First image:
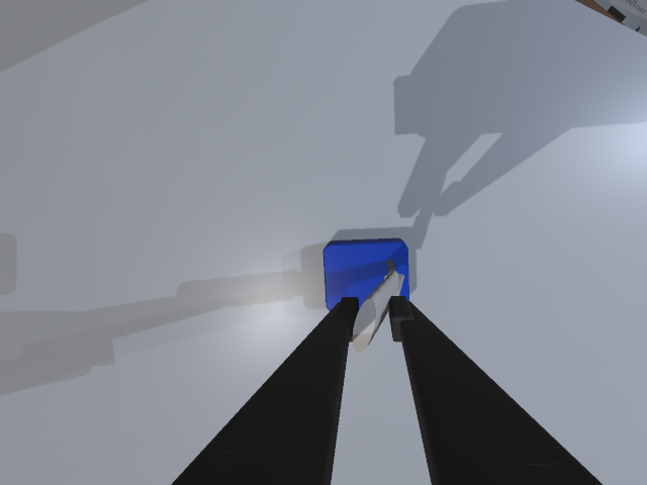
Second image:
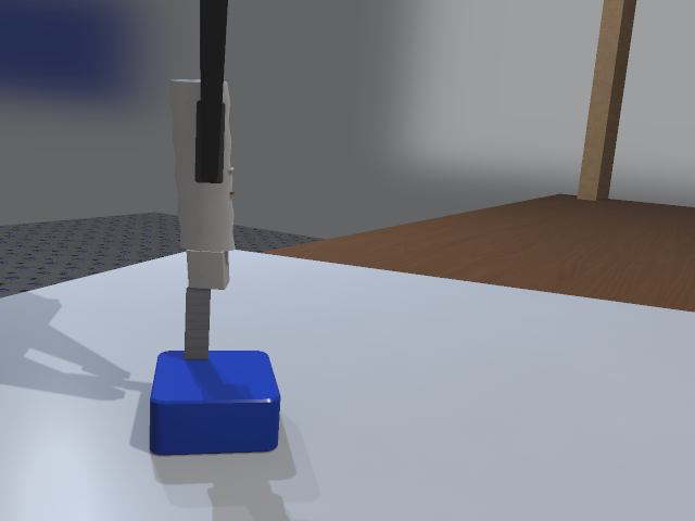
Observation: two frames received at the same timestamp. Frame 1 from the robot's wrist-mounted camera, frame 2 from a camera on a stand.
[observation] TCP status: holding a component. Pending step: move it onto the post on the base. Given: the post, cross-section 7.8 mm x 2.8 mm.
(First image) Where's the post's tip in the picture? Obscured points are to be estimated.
(393, 277)

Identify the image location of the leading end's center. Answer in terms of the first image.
(393, 285)

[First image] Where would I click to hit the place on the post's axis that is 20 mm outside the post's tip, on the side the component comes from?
(396, 289)

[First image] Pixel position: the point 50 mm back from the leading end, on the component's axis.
(373, 313)

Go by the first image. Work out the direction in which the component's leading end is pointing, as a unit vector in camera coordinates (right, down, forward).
[0.31, -0.07, 0.95]

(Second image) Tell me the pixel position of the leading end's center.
(209, 284)

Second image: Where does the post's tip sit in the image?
(198, 287)

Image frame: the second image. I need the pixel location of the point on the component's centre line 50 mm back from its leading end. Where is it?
(201, 132)

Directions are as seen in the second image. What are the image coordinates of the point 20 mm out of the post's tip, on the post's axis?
(200, 226)

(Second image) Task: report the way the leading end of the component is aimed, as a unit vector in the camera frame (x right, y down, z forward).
[-0.03, 0.93, 0.38]

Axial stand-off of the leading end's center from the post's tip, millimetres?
0.9 mm

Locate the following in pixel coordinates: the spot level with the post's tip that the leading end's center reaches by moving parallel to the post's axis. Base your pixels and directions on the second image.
(209, 287)

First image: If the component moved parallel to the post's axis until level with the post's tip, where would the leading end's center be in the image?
(393, 285)

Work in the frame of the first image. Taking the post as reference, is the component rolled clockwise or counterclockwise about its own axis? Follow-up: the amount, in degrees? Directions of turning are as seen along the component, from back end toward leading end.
clockwise, 15°

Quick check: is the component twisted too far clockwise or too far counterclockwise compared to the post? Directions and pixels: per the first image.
clockwise

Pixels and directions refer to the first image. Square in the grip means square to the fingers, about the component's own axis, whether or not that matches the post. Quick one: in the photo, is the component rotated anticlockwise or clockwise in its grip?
It's rotated clockwise in its grip.

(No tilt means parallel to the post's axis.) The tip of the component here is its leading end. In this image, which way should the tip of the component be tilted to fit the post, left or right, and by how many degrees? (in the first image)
Left, 11 degrees

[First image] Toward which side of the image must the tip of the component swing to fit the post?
Left

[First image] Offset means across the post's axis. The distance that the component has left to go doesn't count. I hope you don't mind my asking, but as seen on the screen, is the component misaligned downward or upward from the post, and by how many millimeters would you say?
Downward, 3.4 mm

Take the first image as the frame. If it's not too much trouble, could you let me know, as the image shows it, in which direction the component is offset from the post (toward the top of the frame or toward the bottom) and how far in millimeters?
Toward the bottom of the frame, 3.4 mm

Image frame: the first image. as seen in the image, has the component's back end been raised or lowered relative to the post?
it's been raised.

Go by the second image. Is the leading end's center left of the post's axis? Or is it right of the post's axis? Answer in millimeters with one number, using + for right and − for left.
3.5

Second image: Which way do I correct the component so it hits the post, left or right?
left
